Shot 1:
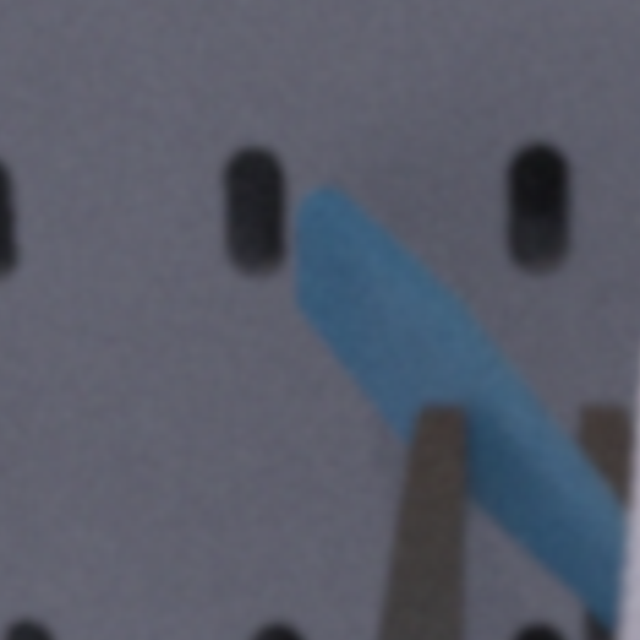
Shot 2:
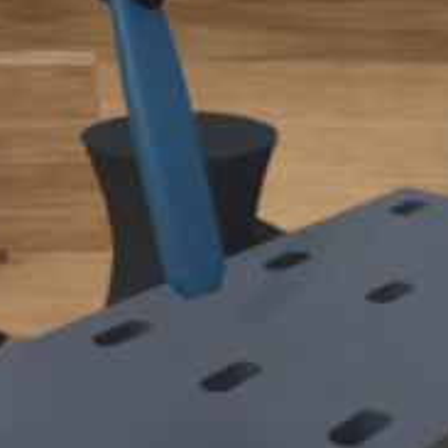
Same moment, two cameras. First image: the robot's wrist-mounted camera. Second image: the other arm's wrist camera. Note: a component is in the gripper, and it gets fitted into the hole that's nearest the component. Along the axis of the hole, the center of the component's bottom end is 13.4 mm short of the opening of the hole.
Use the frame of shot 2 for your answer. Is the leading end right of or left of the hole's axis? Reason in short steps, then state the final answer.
Leading end at (201, 295), hole at (231, 376)
Gap along the axis ≈ 13.4 mm
Pushed straight in, it lands at (203, 362)
Its miss has a component of 27.7 px left
Scale that way ≈ 5.45 px/mm
Offset = 27.7 / 5.45 = 5.1 mm
Final answer: Left
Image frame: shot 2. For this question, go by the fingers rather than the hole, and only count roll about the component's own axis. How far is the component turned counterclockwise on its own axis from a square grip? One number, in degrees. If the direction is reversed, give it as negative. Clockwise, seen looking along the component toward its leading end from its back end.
-4
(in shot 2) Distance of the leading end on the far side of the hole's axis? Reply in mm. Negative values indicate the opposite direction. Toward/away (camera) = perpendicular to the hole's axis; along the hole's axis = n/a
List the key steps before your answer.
Shot 2: leading end at (201, 295), hole at (231, 376)
Shot 1: leading end at (313, 243), hole at (255, 212)
Let g be the gap along the axis, d the offset away from shot 2's camera, and s the offset to the right in shot 2
s ≈ -5.1 mm
In shot 2 it looks 14.5 mm out along the axis: 0.89 g + 0.46 d + 0.01 s = 14.5
In shot 1 it looks 5.9 mm across the axis (right is positive): 1.0 d - 0.07 s = 5.9
Solving: g = 13.5 mm, d = 5.5 mm
Final answer: 5.5
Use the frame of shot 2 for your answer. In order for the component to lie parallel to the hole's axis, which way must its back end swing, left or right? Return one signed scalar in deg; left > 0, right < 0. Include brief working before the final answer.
Leading end at (201, 295)
30 mm back along its center line: (162, 123)
If it were straight, that would be at (196, 124)
The difference has a component of 35.7 px left
At about 6.0 px/mm, that's 35.7 / 6.0 = 6.0 mm
Its back end leans asin(6.0 / 30) = 12° that way, so its leading end points right
Final answer: -12
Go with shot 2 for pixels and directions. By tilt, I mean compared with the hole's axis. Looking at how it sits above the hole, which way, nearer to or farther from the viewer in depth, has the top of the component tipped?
Away from the viewer
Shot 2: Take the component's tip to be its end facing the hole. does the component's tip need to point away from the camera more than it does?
yes
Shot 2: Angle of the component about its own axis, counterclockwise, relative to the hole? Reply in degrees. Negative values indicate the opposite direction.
-2
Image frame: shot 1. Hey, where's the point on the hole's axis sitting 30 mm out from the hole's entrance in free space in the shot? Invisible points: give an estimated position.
(200, 275)
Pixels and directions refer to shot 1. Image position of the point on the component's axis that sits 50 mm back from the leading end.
(501, 445)
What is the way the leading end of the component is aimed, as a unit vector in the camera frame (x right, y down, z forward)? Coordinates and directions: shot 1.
[-0.35, -0.39, 0.85]
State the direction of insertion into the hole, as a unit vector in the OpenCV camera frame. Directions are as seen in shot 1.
[0.01, -0.32, 0.95]
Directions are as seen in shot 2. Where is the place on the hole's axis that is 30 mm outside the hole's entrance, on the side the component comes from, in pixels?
(229, 215)
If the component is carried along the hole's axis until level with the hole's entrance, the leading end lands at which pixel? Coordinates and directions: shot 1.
(329, 218)
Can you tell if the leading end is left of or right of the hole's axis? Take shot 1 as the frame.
Right
